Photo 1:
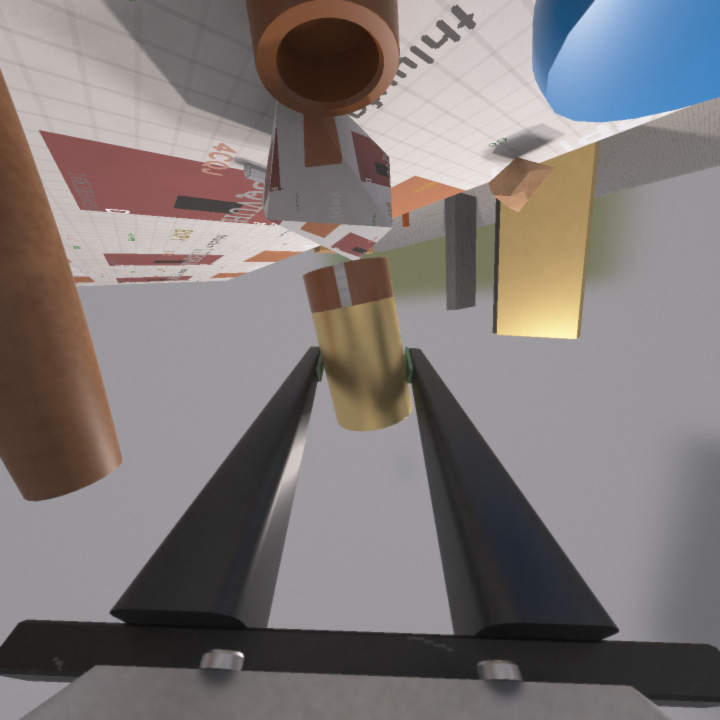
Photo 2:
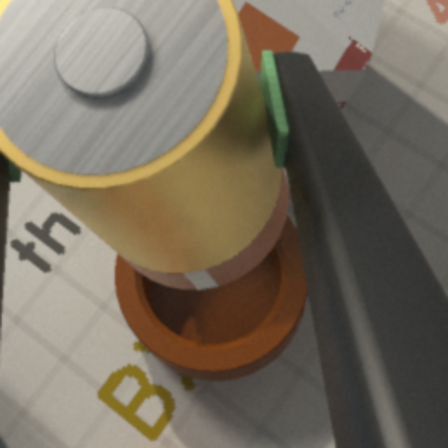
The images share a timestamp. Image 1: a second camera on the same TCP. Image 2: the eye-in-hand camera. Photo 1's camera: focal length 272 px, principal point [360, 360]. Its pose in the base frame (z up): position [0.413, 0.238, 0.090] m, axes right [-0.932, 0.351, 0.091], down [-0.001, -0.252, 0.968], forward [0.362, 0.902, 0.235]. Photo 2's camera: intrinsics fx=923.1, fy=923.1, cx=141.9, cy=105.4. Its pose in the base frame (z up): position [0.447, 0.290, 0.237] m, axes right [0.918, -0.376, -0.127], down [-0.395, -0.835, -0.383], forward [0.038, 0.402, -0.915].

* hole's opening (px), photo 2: [210, 271]
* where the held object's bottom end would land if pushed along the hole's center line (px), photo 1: [325, 72]

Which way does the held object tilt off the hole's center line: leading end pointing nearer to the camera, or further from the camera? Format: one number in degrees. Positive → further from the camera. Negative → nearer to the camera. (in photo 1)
1
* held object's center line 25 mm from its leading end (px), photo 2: [166, 152]
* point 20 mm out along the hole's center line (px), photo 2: [204, 251]
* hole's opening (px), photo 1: [329, 72]
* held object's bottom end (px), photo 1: [345, 267]
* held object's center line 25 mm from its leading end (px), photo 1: [357, 331]
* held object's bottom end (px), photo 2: [195, 197]
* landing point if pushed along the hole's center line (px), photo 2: [214, 272]
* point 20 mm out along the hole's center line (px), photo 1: [335, 142]

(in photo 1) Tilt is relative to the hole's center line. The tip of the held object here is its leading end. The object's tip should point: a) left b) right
b

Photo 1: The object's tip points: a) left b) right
a

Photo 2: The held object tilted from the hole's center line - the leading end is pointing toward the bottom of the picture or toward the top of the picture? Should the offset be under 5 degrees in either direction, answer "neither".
neither
